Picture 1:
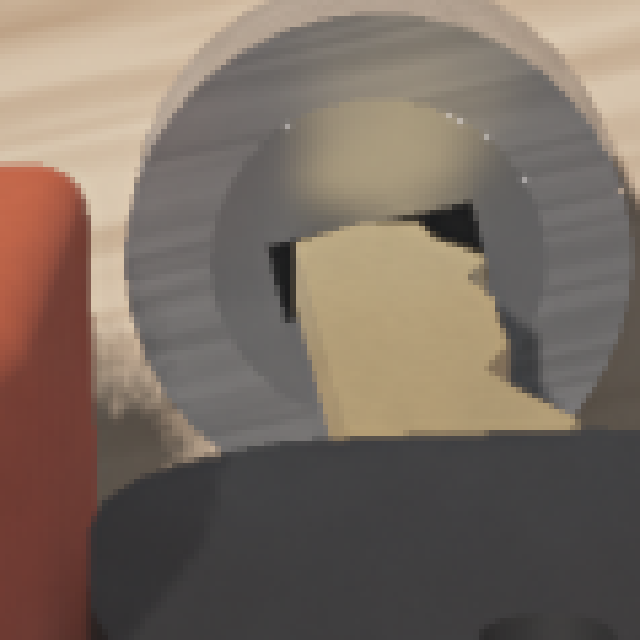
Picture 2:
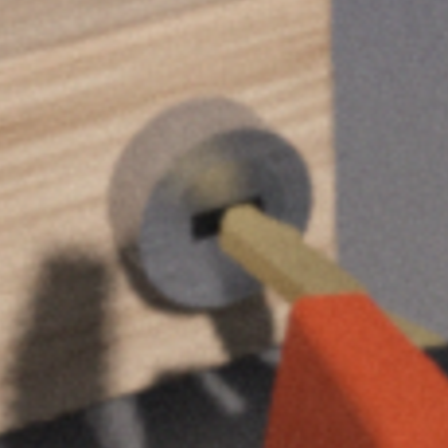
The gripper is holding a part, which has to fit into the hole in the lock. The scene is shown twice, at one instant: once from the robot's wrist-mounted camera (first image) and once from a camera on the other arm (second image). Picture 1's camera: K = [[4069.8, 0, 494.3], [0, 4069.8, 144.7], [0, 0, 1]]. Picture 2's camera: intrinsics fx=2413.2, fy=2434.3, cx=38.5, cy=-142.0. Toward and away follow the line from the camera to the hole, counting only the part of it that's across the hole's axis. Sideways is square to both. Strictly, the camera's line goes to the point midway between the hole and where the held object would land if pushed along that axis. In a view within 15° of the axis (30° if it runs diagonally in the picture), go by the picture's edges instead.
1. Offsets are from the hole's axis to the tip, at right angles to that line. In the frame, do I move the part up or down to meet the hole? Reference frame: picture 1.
down

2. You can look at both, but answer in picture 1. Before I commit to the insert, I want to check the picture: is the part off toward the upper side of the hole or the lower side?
It's off toward the upper side in the picture.

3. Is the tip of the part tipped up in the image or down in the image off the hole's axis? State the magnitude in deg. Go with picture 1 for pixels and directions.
Down, 1 deg

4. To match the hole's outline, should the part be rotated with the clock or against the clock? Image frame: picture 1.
against

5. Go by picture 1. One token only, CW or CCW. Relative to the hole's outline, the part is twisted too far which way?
CW

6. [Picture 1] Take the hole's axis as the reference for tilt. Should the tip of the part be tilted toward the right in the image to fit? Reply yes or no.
yes

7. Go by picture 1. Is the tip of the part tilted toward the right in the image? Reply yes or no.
no

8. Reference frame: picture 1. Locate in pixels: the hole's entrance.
[378, 262]

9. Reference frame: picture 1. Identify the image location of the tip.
[388, 254]

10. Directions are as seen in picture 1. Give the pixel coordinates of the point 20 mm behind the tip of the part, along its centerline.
[435, 384]

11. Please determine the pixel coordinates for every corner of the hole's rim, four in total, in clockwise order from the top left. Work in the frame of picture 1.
[266, 245], [472, 200], [490, 278], [284, 322]

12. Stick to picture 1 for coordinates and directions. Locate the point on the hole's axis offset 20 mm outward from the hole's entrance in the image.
[380, 399]

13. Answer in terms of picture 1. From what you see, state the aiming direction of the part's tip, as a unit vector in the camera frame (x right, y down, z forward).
[-0.11, -0.21, 0.97]

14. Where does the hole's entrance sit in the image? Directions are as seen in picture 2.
[227, 218]

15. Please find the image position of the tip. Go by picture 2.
[237, 218]

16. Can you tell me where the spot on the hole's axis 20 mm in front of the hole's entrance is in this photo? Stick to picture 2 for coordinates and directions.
[318, 308]

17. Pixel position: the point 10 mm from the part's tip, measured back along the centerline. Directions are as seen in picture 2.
[288, 259]

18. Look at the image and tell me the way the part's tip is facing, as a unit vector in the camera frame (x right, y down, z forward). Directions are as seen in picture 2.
[-0.47, -0.31, 0.83]

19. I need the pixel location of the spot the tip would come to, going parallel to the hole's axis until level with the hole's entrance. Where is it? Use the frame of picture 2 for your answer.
[232, 212]

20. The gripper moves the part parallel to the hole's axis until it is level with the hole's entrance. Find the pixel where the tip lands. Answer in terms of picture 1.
[388, 246]
